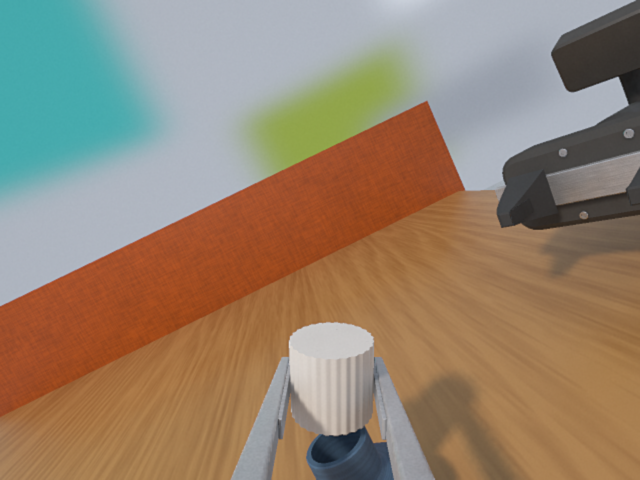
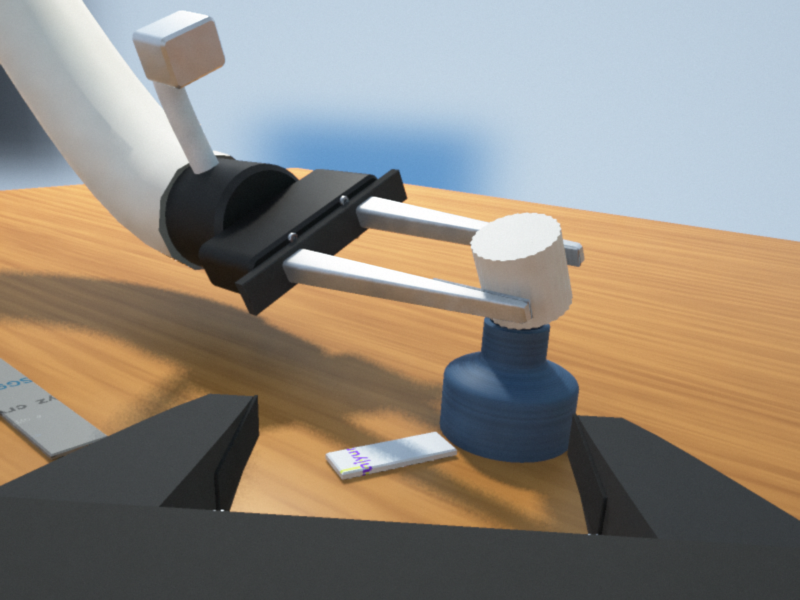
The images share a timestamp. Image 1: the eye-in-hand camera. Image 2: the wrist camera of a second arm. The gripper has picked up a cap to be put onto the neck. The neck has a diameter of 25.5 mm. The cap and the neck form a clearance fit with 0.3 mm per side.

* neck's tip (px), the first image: (335, 442)
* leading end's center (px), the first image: (331, 409)
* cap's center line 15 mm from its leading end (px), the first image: (331, 374)
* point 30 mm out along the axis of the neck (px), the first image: (301, 375)
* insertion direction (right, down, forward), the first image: [0.43, 0.89, 0.13]
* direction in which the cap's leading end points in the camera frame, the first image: [0.01, 0.98, 0.21]
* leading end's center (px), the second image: (529, 302)
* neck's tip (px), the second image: (517, 321)
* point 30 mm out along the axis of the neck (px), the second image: (525, 245)
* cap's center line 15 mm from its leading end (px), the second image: (522, 269)
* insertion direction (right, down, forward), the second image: [-0.06, 0.96, 0.29]
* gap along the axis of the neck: 9.6 mm
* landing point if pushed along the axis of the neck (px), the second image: (526, 327)
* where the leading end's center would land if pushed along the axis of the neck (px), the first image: (342, 429)
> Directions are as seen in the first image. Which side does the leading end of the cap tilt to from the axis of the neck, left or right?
left
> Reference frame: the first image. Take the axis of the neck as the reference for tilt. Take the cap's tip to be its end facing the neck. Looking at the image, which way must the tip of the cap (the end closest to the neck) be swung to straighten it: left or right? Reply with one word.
right
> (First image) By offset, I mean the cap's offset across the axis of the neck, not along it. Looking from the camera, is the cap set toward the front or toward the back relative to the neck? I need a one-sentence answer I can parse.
It is set toward the back.
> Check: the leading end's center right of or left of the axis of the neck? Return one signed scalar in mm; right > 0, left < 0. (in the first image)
4.5
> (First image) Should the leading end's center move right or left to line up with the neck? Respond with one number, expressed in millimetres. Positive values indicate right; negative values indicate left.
-4.5
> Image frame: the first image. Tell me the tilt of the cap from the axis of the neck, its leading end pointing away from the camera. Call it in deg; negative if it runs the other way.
9.8
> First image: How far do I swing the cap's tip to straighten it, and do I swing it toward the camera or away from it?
9.8°, toward the camera
